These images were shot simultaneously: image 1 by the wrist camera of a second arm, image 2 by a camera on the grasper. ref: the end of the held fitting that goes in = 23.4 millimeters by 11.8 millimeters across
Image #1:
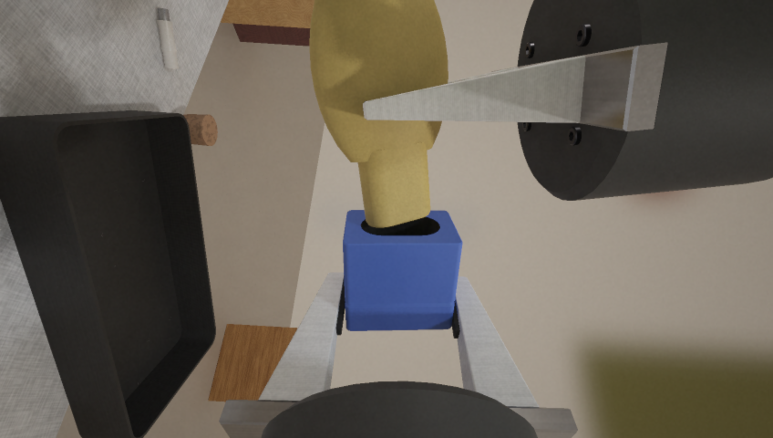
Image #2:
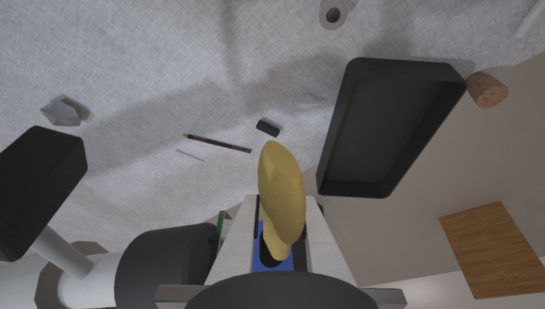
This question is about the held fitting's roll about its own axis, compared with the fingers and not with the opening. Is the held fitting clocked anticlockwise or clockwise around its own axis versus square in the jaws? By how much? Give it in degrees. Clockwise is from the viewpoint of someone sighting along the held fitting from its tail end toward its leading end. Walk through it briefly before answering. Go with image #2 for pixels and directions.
Across its leading end, its midline runs from (267, 247) to (284, 240)
Square in the fingers, that would run from (267, 244) to (285, 244)
So it's rolled about 25° anticlockwise
So: 25° anticlockwise
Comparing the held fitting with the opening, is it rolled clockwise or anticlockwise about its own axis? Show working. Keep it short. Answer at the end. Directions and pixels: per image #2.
Across its leading end, its midline runs from (267, 247) to (284, 240)
Matched to the opening, that would run from (267, 244) to (285, 244)
So it's rolled about 23° anticlockwise
So: Anticlockwise
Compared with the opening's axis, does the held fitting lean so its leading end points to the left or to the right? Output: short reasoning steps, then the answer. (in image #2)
Leading end at (276, 244)
50 mm back along its center line: (279, 188)
If it were straight, that would be at (270, 198)
The difference has a component of 11.0 px to the right
At about 2.05 px/mm, that's 11.0 / 2.05 = 5.4 mm
Its tail end leans asin(5.4 / 50) = 6° that way, so its leading end points to the left
So: Left
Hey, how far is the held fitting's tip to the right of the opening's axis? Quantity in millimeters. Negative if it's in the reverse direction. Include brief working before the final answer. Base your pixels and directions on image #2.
Leading end at (276, 244), opening at (271, 245)
Gap along the axis ≈ 1.4 mm
Pushed straight in, it lands at (276, 245)
Its miss has a component of 5.0 px to the right
Scale that way ≈ 1.59 px/mm
Offset = 5.0 / 1.59 = 3.1 mm
So: 3.1
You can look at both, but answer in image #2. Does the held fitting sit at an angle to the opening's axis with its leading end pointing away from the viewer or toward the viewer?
Toward
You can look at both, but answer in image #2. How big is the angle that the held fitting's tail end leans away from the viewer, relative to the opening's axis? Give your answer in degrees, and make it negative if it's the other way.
6
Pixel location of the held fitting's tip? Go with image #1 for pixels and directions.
(399, 217)
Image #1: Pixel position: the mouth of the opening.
(400, 225)
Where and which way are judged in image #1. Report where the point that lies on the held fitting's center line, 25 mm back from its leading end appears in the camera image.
(391, 143)
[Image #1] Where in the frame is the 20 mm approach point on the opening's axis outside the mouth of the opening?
(403, 167)
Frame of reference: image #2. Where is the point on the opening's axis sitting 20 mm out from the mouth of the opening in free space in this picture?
(268, 230)
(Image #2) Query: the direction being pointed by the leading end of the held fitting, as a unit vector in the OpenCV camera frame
[-0.04, 0.78, 0.63]
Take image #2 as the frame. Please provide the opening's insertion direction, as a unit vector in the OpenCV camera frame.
[0.05, 0.69, 0.72]
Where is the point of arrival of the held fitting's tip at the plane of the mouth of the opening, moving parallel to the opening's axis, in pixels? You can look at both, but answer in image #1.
(398, 221)
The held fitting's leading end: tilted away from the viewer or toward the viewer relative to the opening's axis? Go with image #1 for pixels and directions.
Toward
